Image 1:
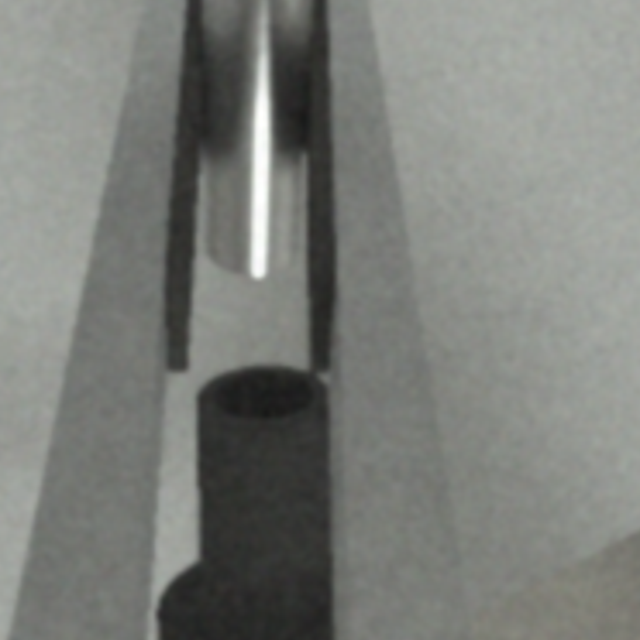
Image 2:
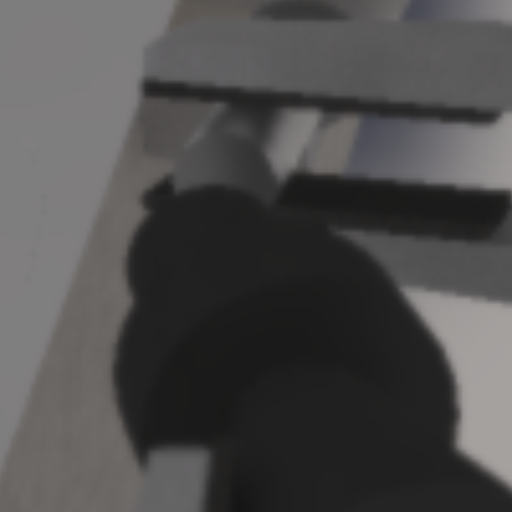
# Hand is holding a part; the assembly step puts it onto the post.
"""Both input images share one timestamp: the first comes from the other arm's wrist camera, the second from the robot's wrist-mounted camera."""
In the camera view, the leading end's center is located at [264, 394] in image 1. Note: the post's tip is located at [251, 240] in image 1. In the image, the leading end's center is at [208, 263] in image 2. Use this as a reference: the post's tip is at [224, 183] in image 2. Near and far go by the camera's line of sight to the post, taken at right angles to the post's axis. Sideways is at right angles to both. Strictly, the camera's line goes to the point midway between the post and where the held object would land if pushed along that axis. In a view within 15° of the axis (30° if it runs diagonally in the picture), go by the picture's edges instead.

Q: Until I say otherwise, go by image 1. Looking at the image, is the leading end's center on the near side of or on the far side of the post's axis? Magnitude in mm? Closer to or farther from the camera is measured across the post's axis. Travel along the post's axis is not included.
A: 1.8 mm to the near side
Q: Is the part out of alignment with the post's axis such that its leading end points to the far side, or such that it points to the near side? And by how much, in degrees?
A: 21 degrees to the far side
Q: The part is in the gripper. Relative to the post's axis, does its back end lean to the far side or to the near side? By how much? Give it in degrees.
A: 21 degrees to the near side
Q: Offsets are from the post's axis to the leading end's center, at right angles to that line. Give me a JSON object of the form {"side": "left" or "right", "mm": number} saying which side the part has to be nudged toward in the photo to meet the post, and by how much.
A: {"side": "left", "mm": 1.7}
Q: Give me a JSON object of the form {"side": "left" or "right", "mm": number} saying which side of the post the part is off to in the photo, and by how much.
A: {"side": "right", "mm": 1.7}
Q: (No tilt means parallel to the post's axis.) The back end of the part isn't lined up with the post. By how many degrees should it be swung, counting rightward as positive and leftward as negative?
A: -2°
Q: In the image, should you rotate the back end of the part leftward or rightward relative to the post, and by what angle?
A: Leftward, 2°
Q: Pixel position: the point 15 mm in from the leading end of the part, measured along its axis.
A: [266, 530]
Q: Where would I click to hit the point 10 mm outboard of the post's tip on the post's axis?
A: [249, 315]
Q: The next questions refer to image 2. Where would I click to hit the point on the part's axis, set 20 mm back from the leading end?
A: [256, 347]
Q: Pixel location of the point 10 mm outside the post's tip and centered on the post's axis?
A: [205, 213]
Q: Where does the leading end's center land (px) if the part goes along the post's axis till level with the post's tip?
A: [243, 202]
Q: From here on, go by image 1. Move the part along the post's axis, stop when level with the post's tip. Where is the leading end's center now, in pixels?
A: [268, 253]
